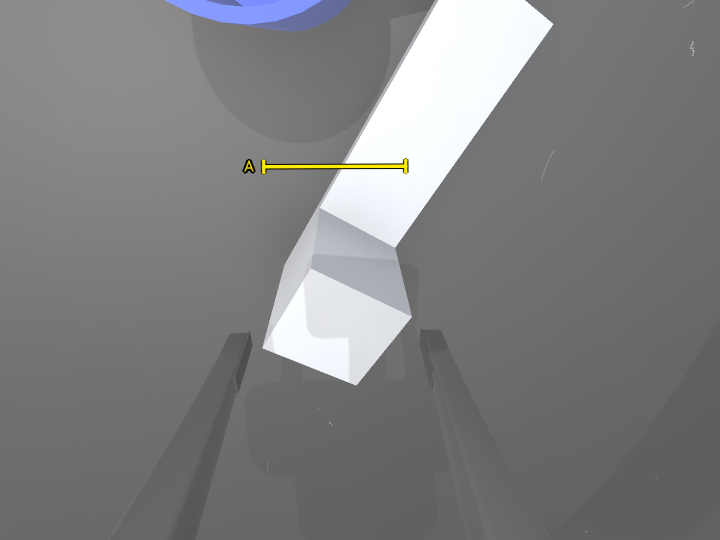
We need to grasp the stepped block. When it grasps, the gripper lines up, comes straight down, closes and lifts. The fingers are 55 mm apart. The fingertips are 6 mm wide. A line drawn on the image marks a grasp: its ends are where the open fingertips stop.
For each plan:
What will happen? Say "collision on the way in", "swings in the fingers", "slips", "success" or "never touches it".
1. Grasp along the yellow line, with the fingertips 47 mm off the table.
never touches it
